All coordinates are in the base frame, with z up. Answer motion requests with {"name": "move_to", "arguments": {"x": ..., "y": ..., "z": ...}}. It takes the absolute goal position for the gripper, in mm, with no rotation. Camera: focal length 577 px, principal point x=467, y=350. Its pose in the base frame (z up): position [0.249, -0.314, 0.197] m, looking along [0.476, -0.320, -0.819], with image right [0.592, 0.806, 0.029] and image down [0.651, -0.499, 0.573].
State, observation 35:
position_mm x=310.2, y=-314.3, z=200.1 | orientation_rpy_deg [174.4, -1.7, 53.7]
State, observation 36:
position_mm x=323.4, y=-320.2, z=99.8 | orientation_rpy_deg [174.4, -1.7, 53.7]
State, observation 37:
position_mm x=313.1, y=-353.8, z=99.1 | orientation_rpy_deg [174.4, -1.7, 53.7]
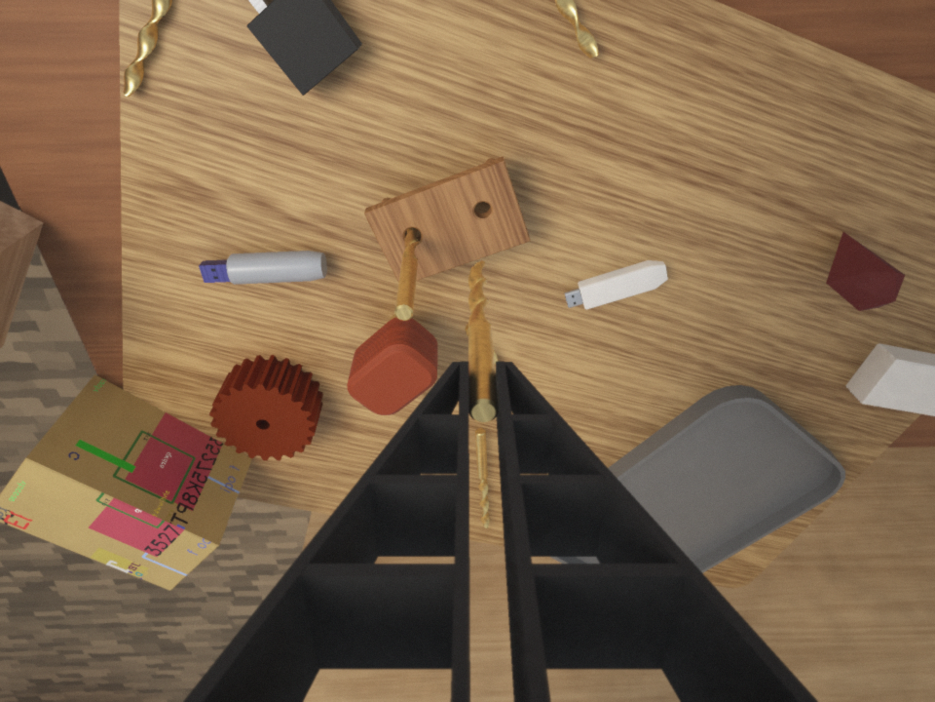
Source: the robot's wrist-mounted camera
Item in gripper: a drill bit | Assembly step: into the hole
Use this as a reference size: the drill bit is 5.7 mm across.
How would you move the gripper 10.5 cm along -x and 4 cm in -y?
{"name": "move_to", "arguments": {"x": 208.1, "y": -393.8, "z": 99.1}}

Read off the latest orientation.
[174.4, -1.7, 53.7]

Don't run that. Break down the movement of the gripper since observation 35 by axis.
x=2.9, y=-39.5, z=-101.0
